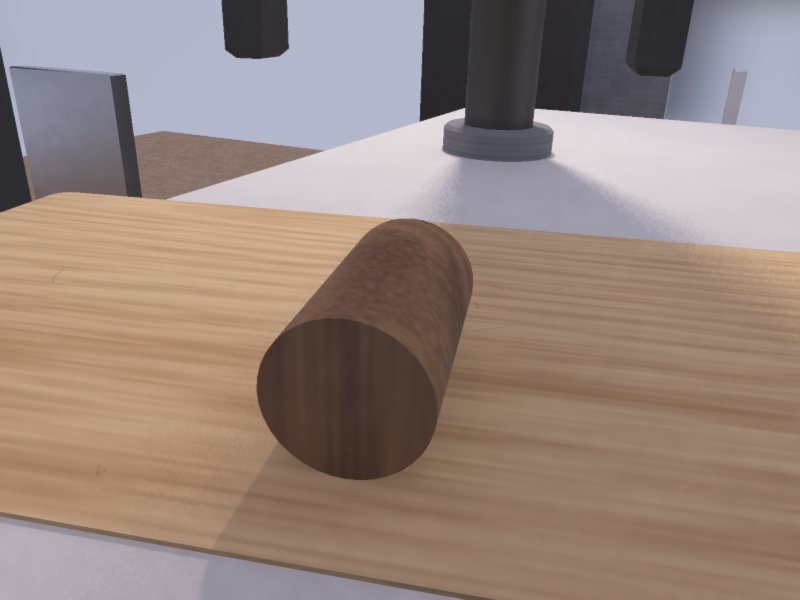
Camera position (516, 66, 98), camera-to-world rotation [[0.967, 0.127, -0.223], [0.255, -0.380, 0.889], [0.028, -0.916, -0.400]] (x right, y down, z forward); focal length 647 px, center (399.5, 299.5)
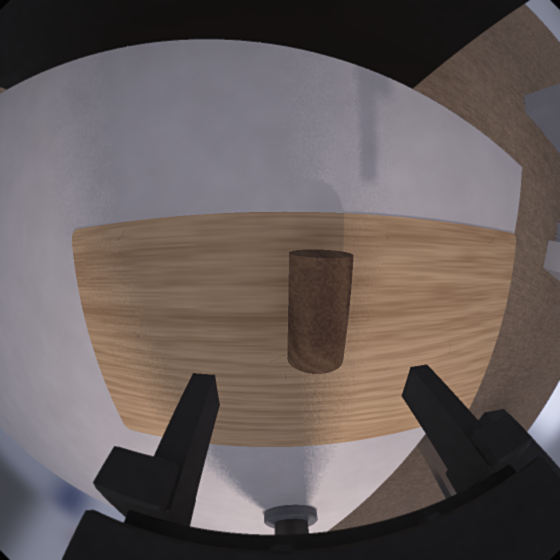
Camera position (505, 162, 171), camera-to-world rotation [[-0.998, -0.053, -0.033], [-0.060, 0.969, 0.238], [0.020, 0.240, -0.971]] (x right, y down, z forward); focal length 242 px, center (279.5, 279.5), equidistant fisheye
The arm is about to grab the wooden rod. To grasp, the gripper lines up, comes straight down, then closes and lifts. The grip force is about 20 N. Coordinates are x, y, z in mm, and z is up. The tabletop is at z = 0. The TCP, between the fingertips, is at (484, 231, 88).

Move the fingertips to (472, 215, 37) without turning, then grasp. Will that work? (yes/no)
no

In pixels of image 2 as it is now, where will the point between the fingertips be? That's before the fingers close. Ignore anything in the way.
(326, 314)

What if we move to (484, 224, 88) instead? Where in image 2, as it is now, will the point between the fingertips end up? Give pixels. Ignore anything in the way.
(319, 377)

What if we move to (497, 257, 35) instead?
(280, 368)

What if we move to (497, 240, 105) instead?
(286, 431)

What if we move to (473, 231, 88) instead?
(340, 388)
